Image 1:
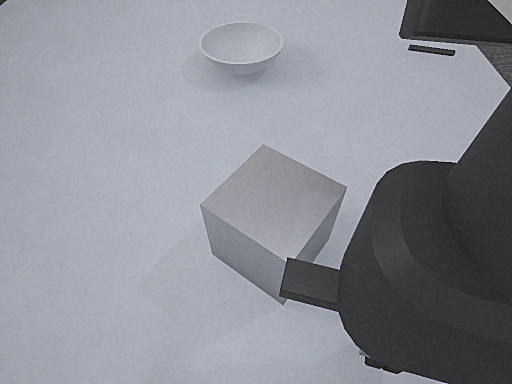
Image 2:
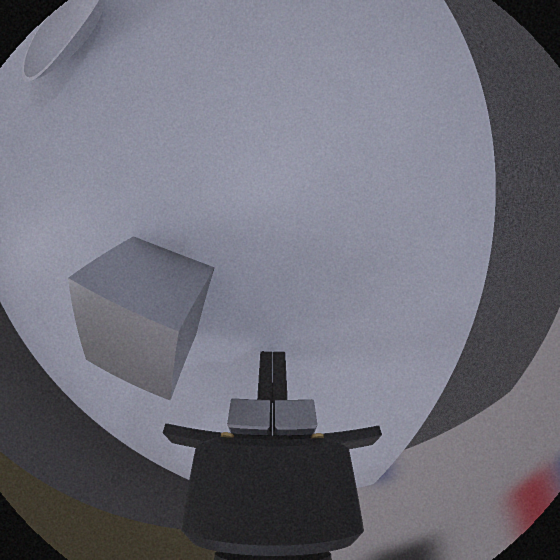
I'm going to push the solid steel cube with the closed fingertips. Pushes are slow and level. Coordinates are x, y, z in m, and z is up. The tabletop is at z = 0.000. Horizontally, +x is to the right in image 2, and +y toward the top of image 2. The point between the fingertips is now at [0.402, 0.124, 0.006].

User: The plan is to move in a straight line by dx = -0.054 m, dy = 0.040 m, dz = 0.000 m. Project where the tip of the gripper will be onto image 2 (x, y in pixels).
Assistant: [169, 301]

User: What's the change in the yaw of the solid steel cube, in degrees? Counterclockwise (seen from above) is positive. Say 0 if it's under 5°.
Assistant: 0
